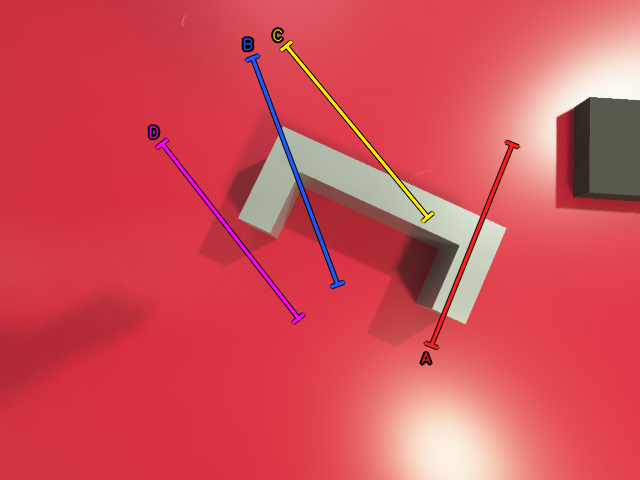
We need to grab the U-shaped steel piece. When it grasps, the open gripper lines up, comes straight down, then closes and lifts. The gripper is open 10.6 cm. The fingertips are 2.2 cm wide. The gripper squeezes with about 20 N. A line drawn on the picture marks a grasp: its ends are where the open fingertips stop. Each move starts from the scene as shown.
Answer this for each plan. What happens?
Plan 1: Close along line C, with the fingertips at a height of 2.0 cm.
A finger hits the U-shaped steel piece on the way in.
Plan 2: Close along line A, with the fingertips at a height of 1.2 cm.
It swings in the fingers, since they grip too far from its center of mass.
